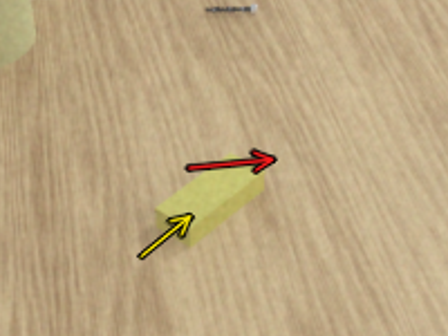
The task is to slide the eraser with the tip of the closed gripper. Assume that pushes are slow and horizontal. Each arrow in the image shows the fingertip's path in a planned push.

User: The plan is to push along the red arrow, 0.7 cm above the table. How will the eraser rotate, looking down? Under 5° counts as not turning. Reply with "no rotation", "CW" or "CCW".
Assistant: CW

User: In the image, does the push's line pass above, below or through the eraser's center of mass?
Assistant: Above it

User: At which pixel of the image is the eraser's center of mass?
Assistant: (211, 198)

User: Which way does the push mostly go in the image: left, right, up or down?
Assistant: right

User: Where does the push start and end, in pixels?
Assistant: From (188, 168) to (272, 159)
